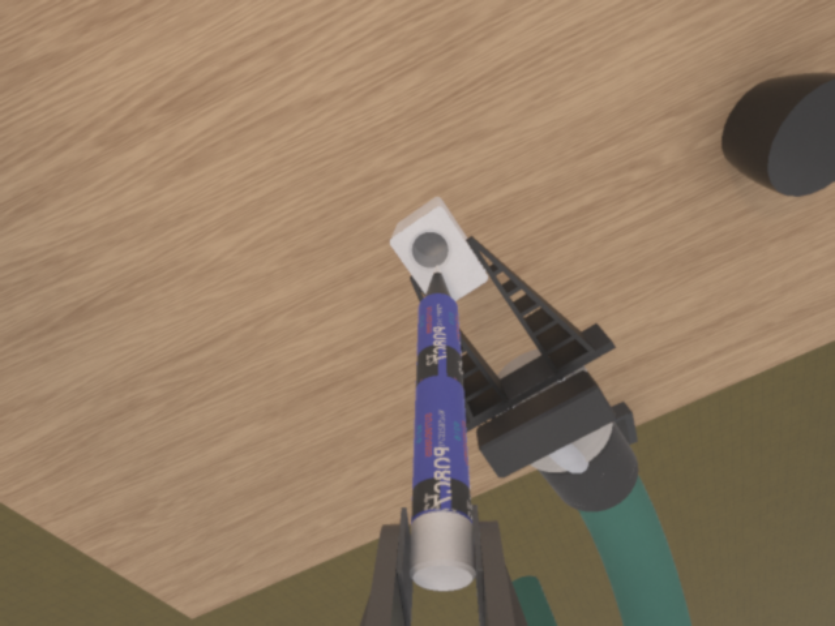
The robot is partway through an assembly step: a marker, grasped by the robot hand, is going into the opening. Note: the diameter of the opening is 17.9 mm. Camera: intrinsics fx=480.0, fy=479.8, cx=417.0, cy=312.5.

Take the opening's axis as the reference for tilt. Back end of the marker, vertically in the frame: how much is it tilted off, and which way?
20°, down
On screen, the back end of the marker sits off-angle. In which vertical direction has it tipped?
Down
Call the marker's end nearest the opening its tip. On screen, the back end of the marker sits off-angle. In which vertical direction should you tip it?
Up
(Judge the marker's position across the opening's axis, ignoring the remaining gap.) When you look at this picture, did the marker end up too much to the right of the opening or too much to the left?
right
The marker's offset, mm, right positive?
3.5 mm
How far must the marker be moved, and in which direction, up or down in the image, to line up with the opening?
6.7 mm up
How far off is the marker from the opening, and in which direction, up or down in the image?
6.7 mm down
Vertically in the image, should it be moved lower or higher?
Higher
